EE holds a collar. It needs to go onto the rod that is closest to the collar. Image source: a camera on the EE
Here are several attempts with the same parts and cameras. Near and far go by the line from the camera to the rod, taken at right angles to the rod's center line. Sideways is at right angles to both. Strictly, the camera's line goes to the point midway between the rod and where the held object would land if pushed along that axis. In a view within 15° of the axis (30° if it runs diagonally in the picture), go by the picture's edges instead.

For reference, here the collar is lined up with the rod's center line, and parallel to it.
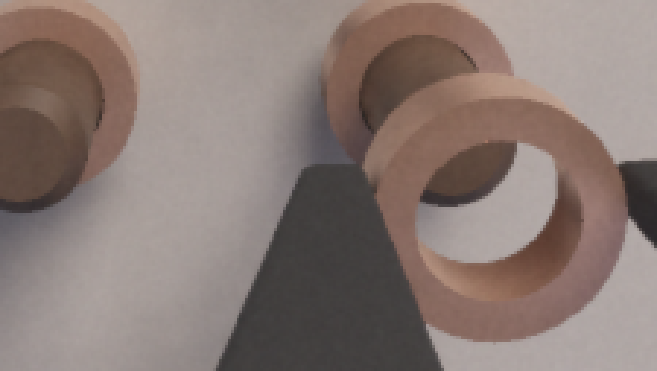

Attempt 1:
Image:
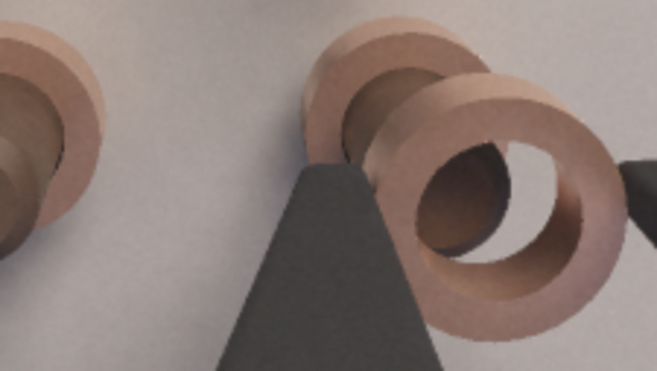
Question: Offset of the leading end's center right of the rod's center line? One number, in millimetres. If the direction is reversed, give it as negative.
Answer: 3.5
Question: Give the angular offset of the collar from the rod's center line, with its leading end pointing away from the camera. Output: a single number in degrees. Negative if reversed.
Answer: 0
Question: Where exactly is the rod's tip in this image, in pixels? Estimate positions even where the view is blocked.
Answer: [441, 197]
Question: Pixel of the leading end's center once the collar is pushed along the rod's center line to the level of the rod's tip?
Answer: [478, 188]
